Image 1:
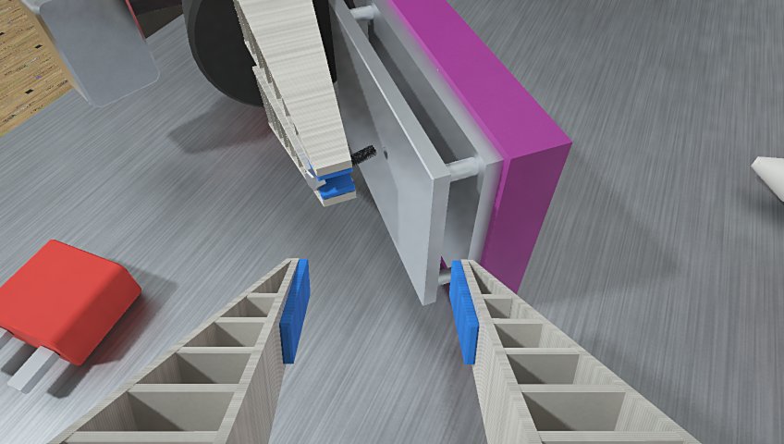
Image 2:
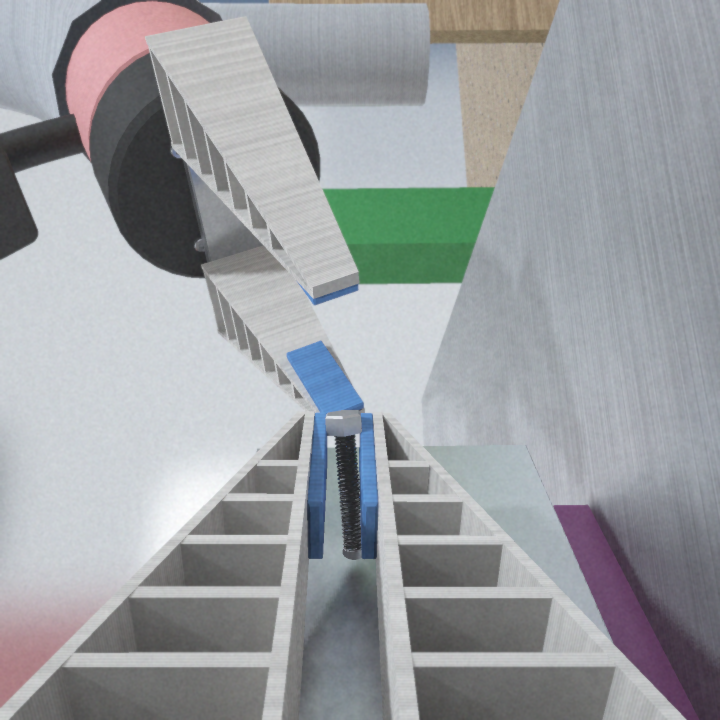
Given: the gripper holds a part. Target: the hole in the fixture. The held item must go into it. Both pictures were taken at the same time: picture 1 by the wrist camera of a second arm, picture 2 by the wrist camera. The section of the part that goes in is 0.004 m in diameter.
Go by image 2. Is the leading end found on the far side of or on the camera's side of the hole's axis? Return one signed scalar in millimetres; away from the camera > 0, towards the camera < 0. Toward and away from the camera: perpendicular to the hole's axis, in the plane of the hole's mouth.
-2.8
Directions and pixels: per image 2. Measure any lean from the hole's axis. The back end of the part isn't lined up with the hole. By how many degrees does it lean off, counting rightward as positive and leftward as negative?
-4°
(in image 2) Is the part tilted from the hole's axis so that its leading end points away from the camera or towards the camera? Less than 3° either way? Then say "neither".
Towards
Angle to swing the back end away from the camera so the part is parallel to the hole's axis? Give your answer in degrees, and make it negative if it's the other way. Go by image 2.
-19
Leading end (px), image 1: (373, 150)
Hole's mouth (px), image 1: (385, 153)
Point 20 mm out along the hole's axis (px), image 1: (327, 168)
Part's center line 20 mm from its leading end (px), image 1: (323, 174)
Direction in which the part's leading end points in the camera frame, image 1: [0.77, -0.45, 0.44]
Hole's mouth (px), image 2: (354, 551)
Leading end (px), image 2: (353, 547)
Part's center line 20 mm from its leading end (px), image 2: (345, 439)
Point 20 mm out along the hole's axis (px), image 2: (352, 462)
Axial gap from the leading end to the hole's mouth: 3.4 mm
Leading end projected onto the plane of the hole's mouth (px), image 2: (354, 562)
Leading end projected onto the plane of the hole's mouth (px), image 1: (382, 147)
